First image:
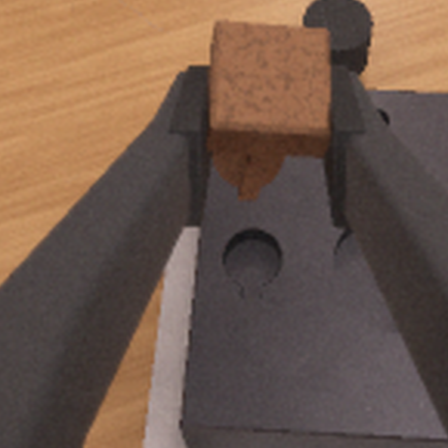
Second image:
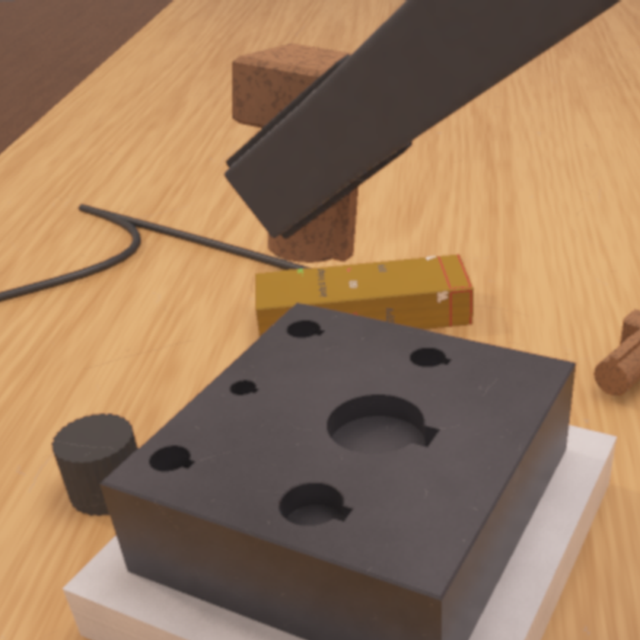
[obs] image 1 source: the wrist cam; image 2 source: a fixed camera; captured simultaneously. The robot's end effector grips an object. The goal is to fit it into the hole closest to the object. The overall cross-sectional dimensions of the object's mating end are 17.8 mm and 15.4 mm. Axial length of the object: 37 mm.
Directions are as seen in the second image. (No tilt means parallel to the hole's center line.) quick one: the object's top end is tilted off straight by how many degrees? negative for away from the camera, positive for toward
-5°
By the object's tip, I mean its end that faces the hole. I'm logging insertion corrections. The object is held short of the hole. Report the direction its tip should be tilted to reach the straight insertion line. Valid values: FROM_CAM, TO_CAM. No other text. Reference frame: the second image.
FROM_CAM
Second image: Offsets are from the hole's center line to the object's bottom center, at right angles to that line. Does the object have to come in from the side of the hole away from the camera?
No
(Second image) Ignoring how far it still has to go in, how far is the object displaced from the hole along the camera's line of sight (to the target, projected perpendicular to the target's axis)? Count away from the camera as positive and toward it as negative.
-3 mm
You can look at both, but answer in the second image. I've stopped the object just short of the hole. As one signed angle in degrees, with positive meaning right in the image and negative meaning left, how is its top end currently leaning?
8°
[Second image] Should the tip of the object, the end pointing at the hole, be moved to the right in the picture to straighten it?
Yes
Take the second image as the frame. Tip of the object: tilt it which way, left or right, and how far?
8° to the right
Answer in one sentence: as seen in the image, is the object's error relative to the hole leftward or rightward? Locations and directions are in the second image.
Its error is rightward.
